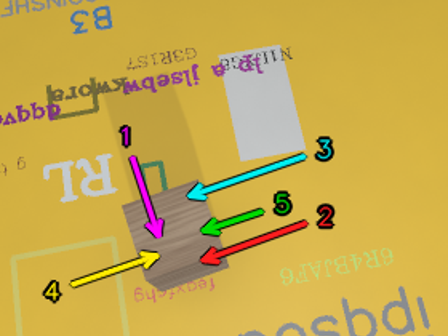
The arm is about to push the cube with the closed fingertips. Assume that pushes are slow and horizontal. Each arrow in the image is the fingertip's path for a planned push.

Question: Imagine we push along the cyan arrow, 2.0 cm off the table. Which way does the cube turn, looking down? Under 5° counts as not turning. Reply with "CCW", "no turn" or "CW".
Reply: CCW
